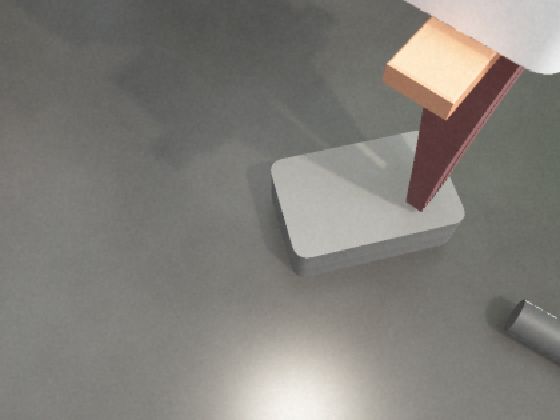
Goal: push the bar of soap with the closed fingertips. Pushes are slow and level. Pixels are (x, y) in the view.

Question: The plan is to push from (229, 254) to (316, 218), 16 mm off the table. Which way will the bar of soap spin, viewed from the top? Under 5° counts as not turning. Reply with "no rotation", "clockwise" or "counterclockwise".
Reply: no rotation
